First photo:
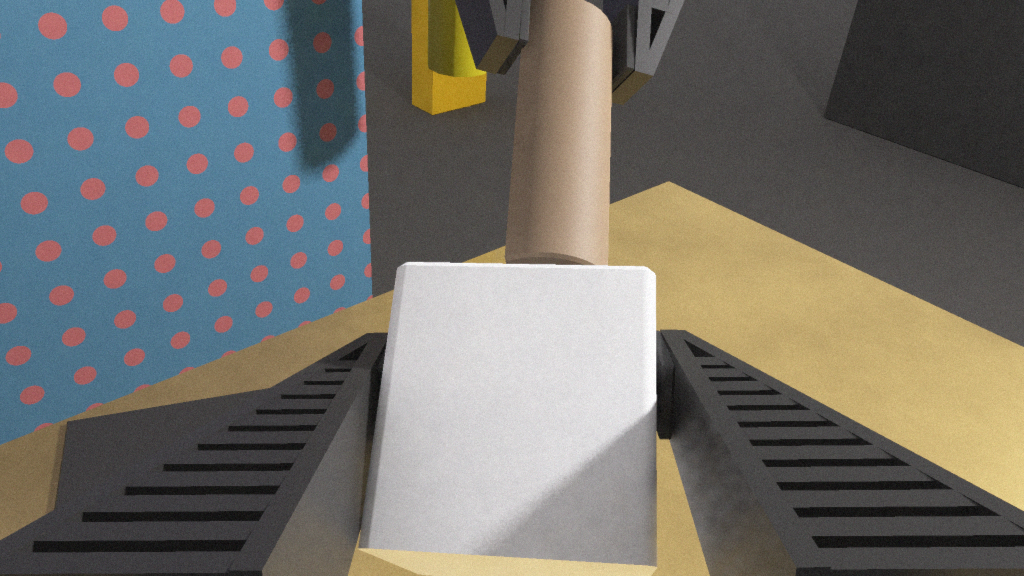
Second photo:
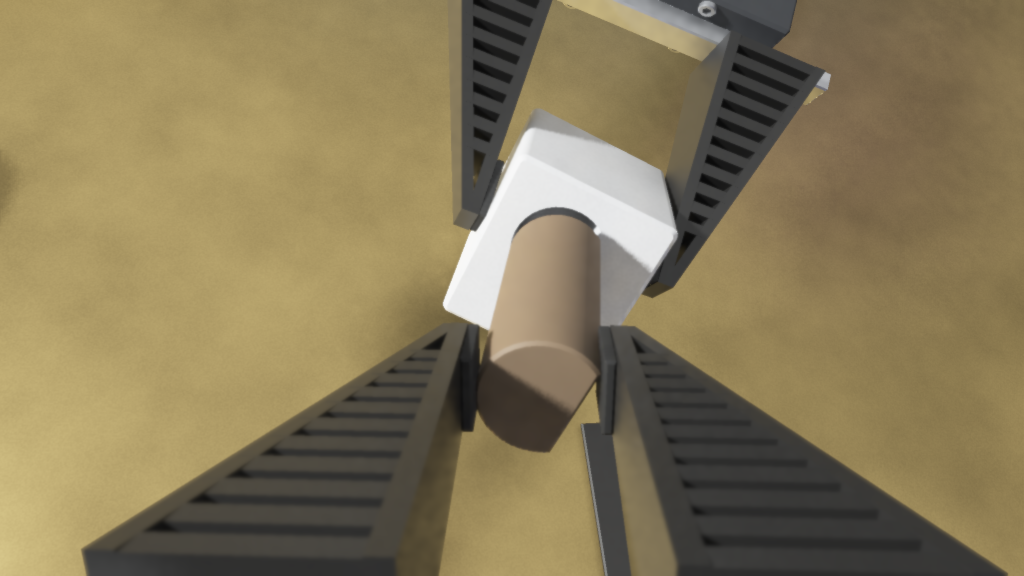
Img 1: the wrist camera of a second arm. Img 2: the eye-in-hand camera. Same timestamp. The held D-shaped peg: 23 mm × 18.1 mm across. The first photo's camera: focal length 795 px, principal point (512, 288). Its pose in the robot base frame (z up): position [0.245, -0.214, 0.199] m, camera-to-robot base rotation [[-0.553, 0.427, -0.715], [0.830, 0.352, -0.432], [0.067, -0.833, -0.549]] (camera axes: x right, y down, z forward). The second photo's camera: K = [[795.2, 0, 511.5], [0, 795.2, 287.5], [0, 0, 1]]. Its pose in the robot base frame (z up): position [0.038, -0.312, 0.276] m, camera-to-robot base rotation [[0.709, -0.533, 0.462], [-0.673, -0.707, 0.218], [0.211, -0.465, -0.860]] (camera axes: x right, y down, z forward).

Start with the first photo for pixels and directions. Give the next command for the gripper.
It's lined up and straight, so push it straight in.

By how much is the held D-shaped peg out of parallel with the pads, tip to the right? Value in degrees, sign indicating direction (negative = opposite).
-3
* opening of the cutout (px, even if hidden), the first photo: (543, 304)
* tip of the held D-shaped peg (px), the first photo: (544, 283)
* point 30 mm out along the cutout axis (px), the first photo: (551, 165)
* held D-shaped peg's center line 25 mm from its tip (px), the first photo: (551, 167)
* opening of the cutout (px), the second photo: (557, 251)
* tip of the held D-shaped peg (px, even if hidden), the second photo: (556, 259)
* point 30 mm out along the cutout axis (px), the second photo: (551, 309)
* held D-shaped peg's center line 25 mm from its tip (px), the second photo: (551, 308)
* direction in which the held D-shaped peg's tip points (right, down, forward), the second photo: [0.10, -0.44, 0.89]
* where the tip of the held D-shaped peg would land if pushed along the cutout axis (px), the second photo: (557, 252)
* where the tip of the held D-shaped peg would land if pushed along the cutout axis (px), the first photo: (543, 304)
